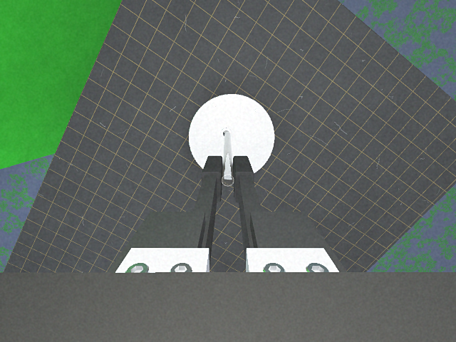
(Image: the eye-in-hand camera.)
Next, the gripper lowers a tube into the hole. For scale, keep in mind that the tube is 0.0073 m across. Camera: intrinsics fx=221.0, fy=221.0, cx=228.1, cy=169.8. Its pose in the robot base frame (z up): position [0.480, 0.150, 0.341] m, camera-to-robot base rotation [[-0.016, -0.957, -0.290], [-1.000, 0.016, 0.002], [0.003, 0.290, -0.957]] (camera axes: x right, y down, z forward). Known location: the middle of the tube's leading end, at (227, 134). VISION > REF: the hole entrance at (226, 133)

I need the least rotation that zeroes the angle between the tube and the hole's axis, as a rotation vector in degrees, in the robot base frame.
[0, 2, 0]

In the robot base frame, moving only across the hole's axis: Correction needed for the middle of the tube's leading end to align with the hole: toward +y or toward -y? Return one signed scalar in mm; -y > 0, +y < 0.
-2

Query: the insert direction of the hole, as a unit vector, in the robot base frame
[0.00, 0.00, -1.00]

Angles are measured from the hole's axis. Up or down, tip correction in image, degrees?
Down 2°

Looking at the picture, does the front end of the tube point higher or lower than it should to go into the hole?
higher

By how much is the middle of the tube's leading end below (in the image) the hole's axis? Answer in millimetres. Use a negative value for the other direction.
0

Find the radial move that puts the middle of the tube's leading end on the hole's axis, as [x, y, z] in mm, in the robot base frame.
[0.0, 1.7, 0.0]

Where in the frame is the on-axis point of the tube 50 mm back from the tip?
(227, 143)

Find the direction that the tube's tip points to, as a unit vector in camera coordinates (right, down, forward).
[-0.01, -0.32, 0.95]

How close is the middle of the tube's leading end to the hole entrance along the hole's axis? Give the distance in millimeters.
Hard to tell when looking along the axis: roughly 0 to 20 mm. A side view would settle it.

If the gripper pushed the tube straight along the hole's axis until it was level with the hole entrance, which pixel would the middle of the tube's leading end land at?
(227, 133)
